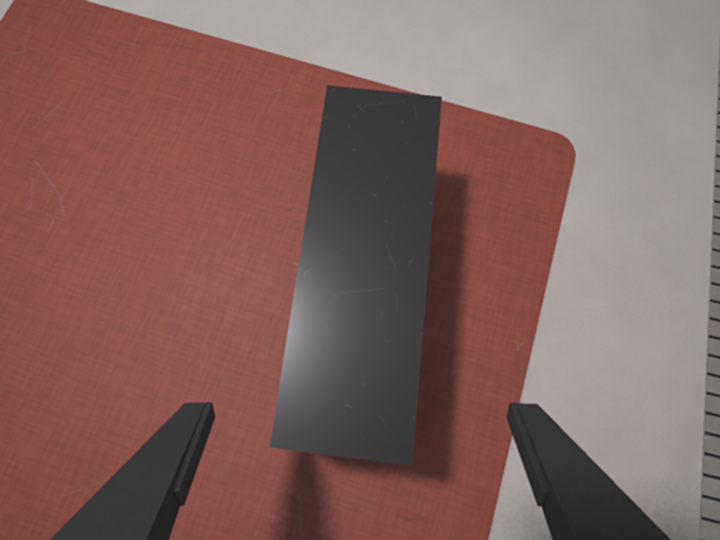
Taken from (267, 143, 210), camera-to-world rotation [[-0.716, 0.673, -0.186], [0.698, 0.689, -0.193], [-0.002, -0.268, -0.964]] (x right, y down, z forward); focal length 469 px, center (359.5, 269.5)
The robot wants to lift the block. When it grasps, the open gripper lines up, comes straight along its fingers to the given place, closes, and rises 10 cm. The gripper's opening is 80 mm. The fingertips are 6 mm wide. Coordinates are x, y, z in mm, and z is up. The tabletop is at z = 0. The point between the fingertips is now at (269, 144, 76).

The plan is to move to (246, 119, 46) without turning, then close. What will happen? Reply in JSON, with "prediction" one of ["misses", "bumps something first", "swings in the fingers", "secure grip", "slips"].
{"prediction": "secure grip"}

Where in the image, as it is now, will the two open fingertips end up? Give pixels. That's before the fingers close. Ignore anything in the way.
(242, 307) and (468, 307)

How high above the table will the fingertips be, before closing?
46 mm
